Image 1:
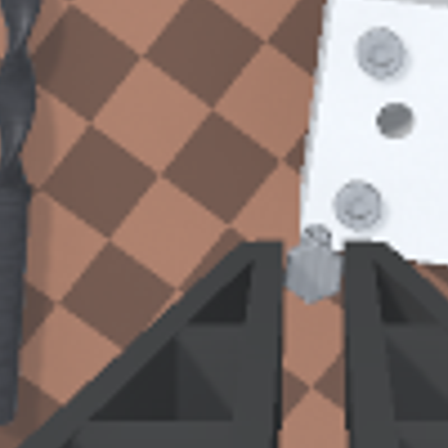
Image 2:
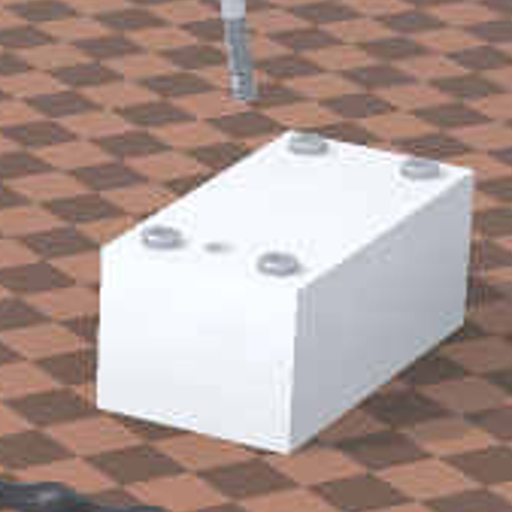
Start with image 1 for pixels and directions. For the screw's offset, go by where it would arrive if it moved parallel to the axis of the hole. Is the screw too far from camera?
Yes
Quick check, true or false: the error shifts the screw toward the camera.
False
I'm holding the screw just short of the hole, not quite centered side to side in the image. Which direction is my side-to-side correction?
Rightward.
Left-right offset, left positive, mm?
8.7 mm
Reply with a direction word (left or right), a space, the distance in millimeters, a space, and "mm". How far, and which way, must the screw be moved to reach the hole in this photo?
right 8.7 mm
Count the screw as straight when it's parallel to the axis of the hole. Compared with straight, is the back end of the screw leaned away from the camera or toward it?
Toward the camera
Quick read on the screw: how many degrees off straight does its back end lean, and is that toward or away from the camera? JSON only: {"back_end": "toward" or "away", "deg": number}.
{"back_end": "toward", "deg": 10}
